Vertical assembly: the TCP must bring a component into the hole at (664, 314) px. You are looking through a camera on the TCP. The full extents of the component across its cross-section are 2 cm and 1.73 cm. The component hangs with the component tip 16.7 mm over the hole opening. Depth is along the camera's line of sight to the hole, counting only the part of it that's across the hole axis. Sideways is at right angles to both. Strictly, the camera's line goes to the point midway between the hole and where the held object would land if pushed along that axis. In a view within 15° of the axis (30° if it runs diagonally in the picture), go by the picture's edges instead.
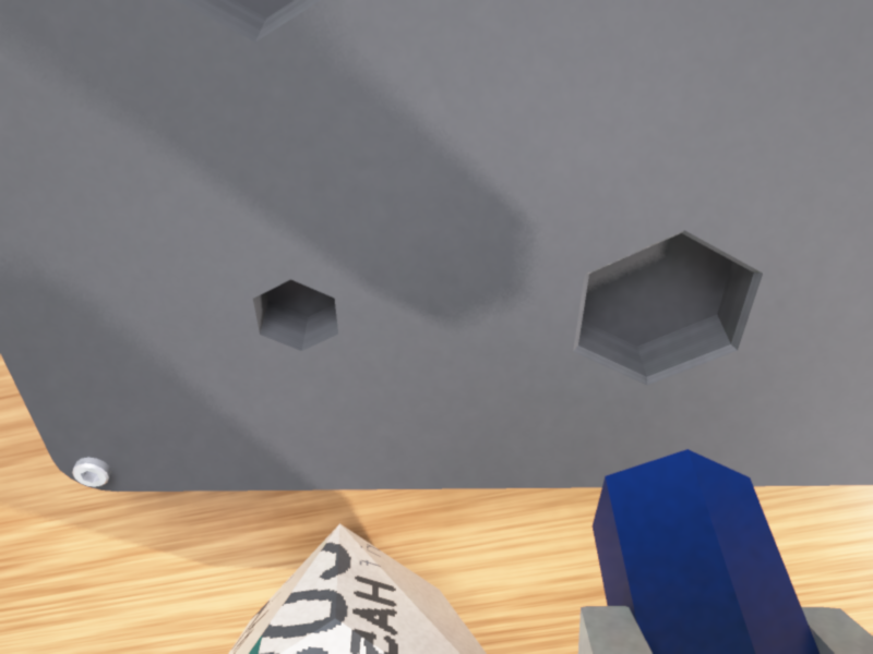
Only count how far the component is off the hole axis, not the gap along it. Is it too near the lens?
No
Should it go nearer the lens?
Yes
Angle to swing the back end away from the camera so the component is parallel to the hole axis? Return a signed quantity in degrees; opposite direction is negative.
-1
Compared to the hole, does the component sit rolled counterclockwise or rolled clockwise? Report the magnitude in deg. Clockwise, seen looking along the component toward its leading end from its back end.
1 degree clockwise
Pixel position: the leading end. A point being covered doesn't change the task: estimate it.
(668, 502)
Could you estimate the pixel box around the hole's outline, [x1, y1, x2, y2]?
[580, 241, 752, 376]
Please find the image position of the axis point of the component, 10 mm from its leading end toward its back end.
(689, 575)
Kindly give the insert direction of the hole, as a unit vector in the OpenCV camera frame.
[-0.01, -0.64, 0.77]
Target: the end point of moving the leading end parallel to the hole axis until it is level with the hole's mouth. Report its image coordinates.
(639, 405)
